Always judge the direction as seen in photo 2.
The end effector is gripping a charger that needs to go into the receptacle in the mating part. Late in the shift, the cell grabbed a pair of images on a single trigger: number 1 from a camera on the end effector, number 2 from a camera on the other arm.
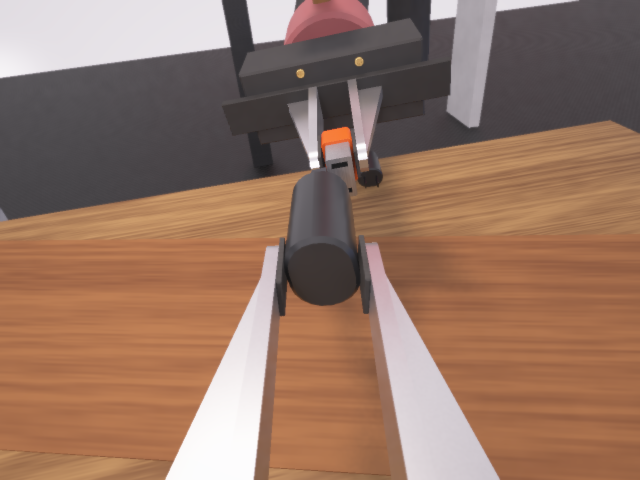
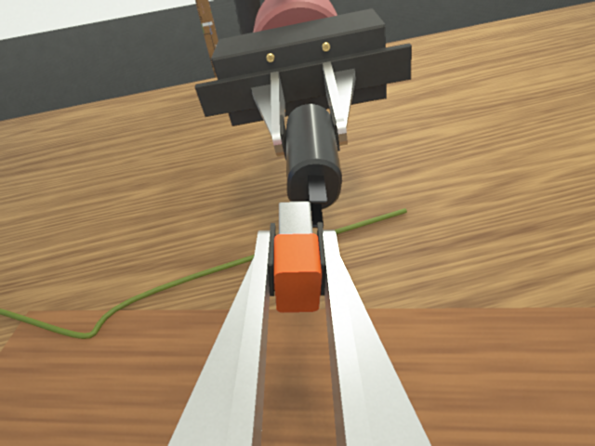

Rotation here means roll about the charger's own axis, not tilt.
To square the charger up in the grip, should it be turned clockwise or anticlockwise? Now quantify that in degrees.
Anticlockwise, 12.1°
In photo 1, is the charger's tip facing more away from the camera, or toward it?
Away
